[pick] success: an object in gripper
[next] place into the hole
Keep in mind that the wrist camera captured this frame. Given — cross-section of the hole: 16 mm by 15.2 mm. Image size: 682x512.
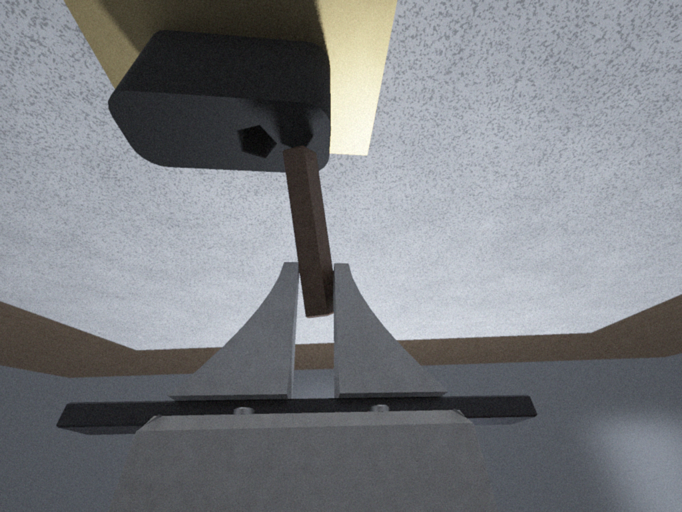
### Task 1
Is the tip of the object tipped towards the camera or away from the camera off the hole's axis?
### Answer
Towards
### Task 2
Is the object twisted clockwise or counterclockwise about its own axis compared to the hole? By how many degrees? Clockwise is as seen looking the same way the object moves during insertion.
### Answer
0°
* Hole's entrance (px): (256, 142)
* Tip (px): (297, 152)
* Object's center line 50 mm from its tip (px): (314, 268)
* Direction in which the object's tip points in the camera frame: [-0.14, -0.99, 0.04]
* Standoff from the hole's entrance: 5.8 mm
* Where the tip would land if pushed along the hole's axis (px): (298, 143)
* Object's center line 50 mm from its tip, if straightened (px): (290, 250)
